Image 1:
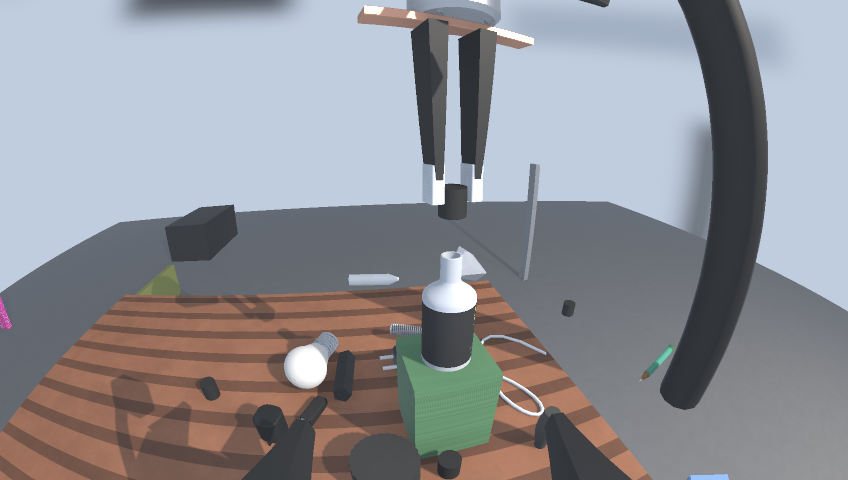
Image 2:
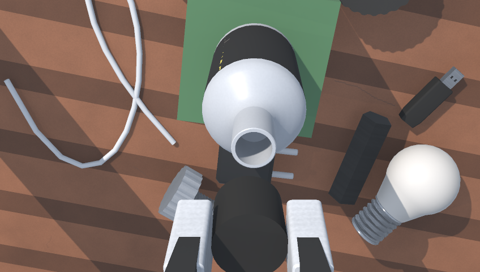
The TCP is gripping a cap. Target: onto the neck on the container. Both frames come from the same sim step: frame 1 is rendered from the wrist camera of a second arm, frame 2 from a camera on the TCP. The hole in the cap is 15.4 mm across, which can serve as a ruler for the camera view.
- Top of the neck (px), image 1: (451, 255)
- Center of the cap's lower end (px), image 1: (452, 215)
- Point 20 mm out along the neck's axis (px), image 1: (452, 226)
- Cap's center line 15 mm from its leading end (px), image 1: (452, 193)
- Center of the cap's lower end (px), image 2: (247, 205)
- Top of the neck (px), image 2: (253, 148)
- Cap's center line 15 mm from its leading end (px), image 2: (249, 235)
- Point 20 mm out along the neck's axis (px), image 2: (253, 180)
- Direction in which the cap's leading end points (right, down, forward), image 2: [-0.01, -0.40, 0.92]
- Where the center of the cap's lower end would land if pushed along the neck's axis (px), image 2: (248, 160)
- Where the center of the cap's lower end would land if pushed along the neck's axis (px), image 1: (450, 252)
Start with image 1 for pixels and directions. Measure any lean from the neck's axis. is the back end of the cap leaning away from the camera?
no
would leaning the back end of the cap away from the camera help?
yes
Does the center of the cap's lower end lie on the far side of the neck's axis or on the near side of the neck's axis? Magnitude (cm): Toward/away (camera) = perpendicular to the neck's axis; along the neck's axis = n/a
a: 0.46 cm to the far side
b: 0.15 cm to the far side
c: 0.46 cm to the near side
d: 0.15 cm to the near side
a
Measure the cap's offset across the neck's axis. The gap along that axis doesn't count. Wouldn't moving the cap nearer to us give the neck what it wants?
Yes
